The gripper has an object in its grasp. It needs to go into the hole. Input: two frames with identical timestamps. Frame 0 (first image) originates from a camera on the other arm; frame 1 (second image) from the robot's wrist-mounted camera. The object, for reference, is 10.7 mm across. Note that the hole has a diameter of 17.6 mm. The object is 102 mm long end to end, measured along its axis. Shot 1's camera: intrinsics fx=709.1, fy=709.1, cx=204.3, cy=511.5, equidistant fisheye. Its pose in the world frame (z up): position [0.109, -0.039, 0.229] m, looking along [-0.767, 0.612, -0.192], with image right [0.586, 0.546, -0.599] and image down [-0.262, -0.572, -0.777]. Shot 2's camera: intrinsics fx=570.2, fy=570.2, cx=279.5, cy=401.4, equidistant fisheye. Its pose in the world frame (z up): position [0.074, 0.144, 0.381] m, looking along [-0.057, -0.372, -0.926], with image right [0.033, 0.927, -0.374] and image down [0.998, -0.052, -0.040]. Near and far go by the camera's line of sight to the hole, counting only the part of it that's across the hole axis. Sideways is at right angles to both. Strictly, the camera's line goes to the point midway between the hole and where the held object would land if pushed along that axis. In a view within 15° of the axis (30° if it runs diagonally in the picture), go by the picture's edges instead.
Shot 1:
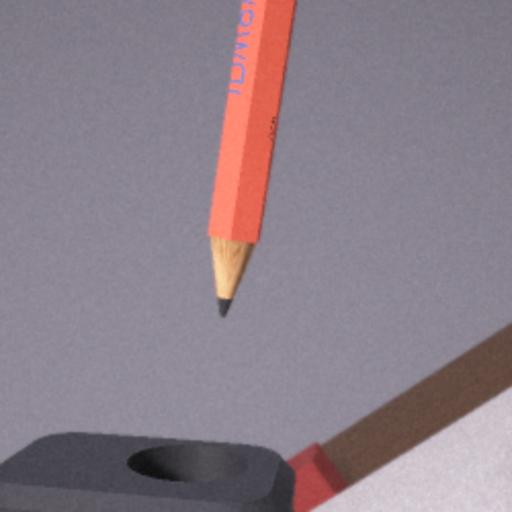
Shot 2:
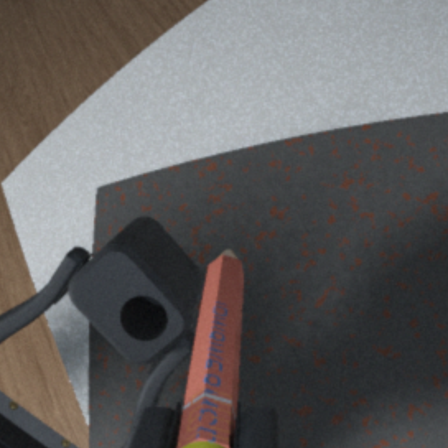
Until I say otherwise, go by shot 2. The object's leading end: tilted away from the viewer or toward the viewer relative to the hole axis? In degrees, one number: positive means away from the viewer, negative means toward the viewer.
-8

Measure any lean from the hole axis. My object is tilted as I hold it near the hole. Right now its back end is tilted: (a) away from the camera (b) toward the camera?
a

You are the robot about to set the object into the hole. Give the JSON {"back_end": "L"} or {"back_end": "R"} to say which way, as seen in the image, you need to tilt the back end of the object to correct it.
{"back_end": "L"}

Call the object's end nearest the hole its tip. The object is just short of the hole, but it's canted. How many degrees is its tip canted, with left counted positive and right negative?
+4°

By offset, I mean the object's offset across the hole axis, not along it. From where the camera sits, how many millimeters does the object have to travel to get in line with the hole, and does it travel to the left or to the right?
16.9 mm, to the left

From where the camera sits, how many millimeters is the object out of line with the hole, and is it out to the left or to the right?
16.9 mm, to the right

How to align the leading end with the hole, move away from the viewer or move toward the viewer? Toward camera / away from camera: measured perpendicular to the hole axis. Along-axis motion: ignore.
Away

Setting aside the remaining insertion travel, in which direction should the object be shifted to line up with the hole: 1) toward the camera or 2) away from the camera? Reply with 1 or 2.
2

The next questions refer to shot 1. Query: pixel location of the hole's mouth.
(188, 461)

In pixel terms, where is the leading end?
(222, 316)

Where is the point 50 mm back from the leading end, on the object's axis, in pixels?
(260, 65)

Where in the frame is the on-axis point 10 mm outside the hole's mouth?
(189, 394)

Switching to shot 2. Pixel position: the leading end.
(229, 249)

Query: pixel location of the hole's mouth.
(143, 318)

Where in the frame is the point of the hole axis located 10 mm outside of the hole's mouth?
(138, 329)

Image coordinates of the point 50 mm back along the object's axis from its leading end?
(218, 334)

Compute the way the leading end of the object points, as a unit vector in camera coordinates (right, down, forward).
[-0.03, -0.62, 0.78]

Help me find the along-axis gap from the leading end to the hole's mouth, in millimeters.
16.7 mm

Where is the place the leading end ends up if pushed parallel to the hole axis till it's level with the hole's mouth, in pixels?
(232, 237)

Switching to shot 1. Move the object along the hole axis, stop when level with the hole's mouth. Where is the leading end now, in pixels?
(220, 398)
